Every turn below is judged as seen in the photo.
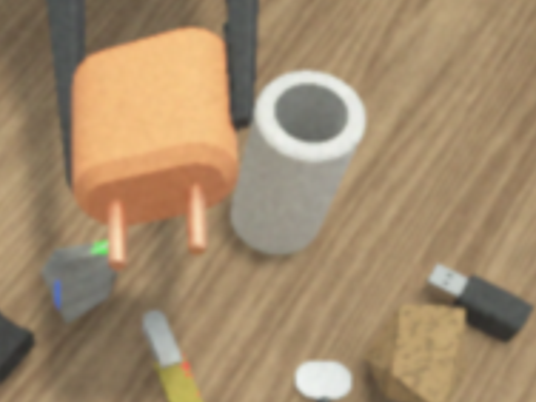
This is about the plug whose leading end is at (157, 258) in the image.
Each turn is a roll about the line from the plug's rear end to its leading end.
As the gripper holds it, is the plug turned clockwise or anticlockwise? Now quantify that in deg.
clockwise, 12.0°

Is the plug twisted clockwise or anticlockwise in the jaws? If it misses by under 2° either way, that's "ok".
clockwise

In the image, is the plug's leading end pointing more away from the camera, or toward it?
toward
